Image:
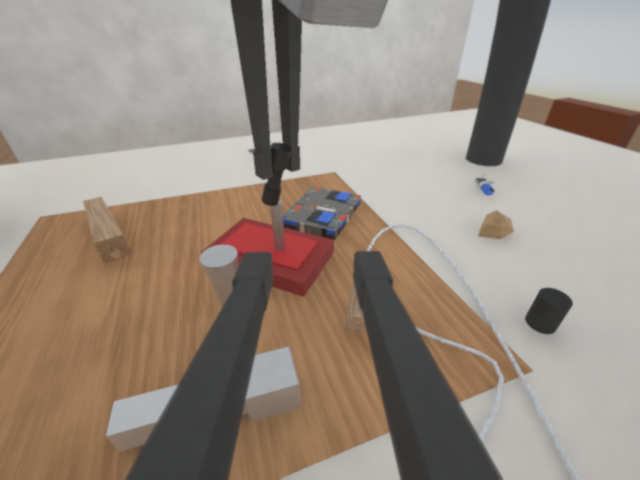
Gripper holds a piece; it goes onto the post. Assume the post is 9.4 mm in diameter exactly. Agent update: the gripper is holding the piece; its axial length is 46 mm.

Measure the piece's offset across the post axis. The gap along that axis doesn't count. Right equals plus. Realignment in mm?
4.3 mm
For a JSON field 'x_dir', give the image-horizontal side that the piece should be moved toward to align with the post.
right
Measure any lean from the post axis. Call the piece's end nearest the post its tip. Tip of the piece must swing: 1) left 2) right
2
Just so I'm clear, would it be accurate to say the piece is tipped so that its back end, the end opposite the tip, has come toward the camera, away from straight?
Yes
